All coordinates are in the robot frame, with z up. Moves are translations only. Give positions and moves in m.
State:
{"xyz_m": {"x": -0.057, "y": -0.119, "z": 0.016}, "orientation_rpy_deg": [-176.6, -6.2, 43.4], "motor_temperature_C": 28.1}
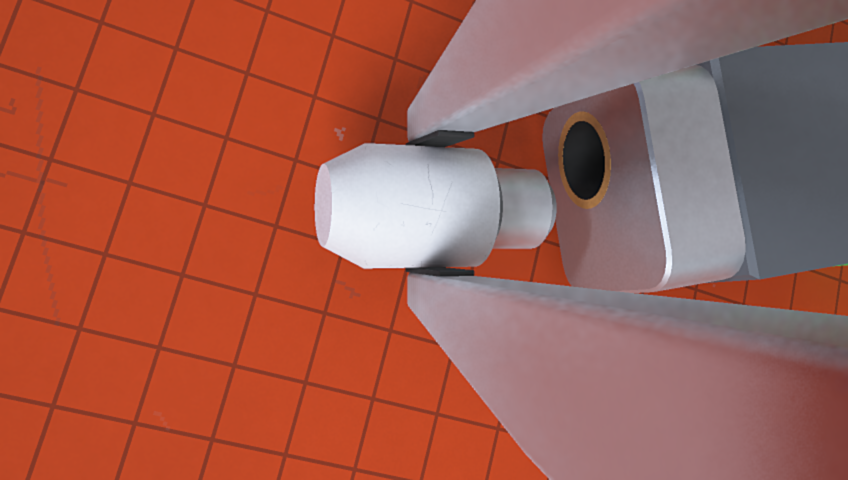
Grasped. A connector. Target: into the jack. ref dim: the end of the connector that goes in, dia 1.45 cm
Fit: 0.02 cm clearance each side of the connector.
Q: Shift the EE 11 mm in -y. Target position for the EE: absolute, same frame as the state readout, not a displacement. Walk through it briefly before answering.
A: Now at {"x": -0.057, "y": -0.119, "z": 0.016}
Move by {"x": 0.000, "y": -0.011, "z": 0.000}
x: -0.057 + 0.000 = -0.057
y: -0.119 - 0.011 = -0.130
z: 0.016 + 0.000 = 0.016
Answer: {"x": -0.057, "y": -0.130, "z": 0.016}

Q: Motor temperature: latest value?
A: 28.1 C
